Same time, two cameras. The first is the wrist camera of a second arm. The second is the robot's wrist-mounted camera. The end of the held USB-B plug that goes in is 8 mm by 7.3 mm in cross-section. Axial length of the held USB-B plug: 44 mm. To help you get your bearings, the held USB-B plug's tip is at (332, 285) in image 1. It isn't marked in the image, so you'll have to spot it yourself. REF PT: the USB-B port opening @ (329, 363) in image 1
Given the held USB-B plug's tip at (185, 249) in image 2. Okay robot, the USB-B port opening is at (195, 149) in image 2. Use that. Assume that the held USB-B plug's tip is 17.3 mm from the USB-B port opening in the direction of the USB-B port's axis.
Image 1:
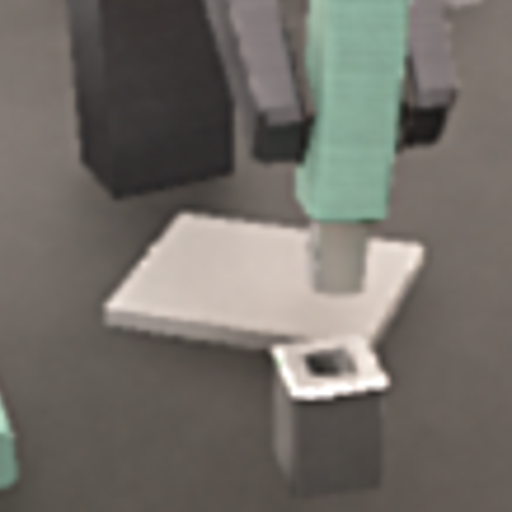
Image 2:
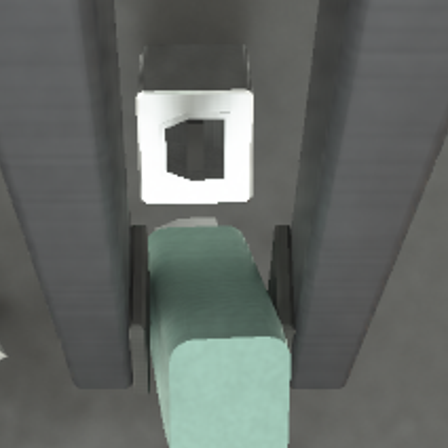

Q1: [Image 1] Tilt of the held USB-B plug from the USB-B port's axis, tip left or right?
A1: left
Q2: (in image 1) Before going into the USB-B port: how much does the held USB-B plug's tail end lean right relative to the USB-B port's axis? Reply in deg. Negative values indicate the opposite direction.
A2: 4
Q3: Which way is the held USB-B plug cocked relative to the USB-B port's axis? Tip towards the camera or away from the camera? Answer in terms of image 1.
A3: towards
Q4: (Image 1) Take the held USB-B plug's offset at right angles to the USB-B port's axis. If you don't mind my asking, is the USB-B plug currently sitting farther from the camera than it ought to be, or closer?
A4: closer
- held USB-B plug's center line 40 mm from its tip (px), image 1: (359, 7)
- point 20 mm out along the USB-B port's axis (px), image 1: (332, 250)
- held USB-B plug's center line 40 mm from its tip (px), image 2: (224, 387)
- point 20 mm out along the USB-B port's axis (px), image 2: (195, 212)
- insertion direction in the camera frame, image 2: [0.00, -0.55, 0.84]
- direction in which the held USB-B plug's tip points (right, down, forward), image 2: [-0.10, -0.45, 0.89]
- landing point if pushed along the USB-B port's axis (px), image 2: (185, 193)
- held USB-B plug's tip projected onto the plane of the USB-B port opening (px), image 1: (330, 383)
